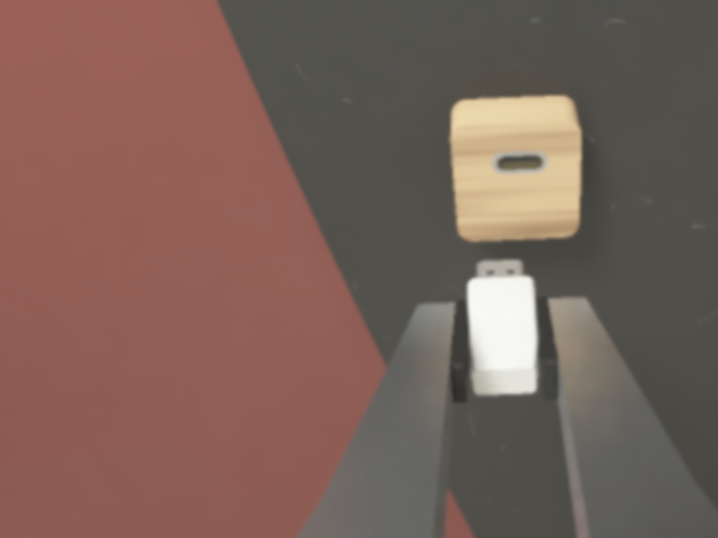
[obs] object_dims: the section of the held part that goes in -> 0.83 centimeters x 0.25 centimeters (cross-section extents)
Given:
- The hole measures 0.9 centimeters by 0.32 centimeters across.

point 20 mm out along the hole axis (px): (525, 226)
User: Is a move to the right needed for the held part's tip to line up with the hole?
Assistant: yes
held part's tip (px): (500, 265)
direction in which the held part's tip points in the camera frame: [0.00, -0.60, 0.80]
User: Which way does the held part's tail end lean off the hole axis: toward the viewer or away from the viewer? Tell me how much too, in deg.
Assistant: 0 degrees
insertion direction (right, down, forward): [0.00, -0.60, 0.80]
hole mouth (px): (520, 162)
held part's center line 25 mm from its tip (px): (504, 367)
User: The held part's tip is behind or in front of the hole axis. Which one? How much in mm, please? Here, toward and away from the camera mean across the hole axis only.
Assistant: behind, 10 mm
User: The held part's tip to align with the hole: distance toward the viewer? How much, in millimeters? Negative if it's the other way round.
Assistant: 10
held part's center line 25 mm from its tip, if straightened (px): (504, 367)
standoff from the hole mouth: 18 mm
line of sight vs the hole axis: 33 degrees
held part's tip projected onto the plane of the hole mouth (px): (497, 206)
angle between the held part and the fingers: 19 degrees
